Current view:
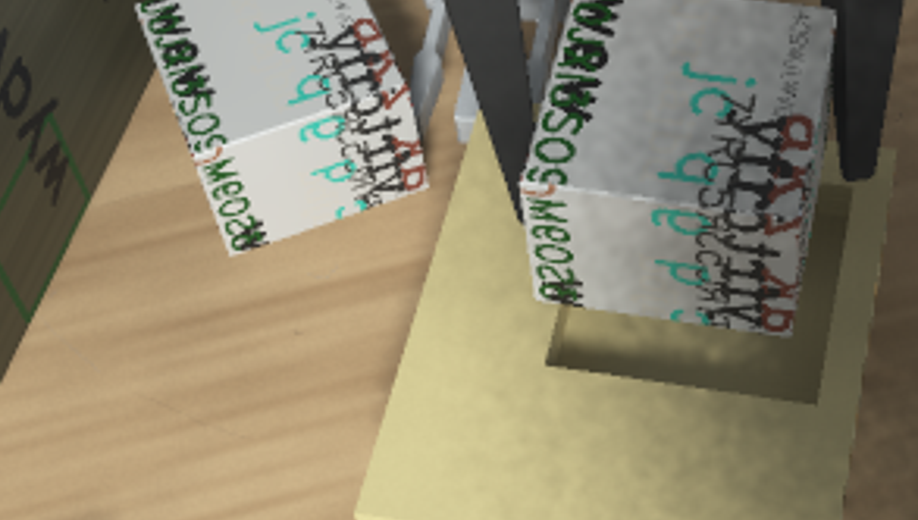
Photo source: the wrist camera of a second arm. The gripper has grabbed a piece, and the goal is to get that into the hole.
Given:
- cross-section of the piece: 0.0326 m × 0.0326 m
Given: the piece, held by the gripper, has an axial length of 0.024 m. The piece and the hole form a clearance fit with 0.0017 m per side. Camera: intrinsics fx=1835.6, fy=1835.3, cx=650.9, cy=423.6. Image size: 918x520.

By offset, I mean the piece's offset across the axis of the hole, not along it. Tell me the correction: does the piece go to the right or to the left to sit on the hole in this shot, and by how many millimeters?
To the right, 2.3 millimeters

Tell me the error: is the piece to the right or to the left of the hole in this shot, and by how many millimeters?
To the left, 2.3 millimeters

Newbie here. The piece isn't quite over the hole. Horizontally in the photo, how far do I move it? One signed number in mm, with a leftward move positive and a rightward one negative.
-2.3 mm

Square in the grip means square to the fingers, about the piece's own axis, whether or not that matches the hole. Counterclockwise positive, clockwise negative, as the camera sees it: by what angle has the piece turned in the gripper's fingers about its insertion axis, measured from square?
-19°

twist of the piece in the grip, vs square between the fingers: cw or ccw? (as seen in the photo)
cw

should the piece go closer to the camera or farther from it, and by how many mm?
closer to the camera, 1.3 mm
